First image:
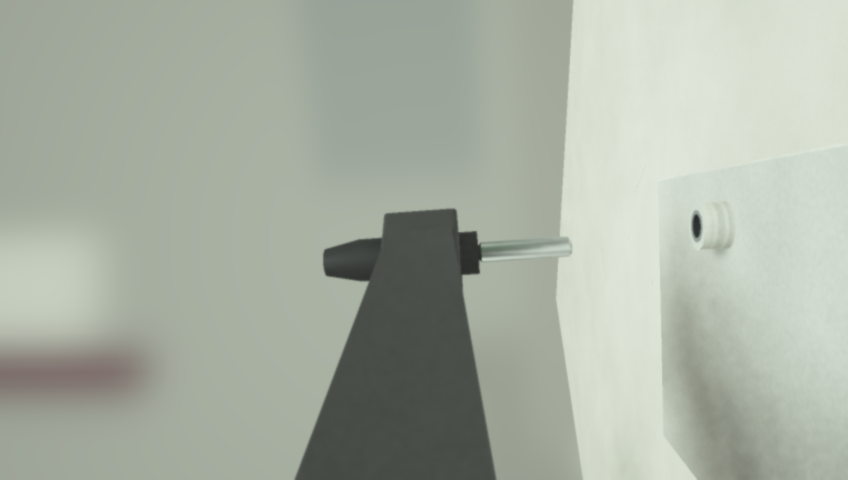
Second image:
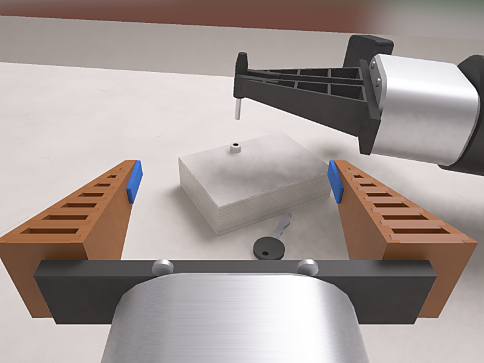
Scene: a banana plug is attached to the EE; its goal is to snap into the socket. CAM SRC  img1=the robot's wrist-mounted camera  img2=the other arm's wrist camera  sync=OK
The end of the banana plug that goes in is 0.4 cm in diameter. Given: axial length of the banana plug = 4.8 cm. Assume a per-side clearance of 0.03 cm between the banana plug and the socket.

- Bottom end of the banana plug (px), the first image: [571, 246]
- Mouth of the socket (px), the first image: [696, 226]
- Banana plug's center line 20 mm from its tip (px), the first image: [468, 253]
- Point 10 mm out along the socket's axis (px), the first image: [641, 228]
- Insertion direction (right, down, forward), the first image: [0.99, -0.03, -0.12]
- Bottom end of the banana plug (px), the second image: [237, 119]
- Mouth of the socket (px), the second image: [235, 144]
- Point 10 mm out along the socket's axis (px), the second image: [236, 133]
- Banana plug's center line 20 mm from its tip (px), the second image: [239, 93]
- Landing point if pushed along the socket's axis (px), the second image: [236, 146]
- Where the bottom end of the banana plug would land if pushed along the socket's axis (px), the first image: [695, 242]
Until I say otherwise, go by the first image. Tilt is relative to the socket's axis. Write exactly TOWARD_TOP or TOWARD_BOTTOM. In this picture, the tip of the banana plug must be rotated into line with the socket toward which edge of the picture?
TOWARD_BOTTOM
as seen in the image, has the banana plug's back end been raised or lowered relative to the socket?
it's been lowered.
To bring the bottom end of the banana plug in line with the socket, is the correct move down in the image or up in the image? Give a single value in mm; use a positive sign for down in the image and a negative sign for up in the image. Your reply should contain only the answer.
-3.0
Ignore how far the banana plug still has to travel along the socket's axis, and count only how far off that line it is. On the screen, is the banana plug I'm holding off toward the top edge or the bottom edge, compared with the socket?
bottom
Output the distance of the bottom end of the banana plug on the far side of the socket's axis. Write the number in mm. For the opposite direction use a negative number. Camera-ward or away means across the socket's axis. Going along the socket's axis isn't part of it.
1.1
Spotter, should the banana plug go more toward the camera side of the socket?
Yes
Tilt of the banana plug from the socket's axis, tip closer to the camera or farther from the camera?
Farther
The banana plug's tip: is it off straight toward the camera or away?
Away, by 3°.
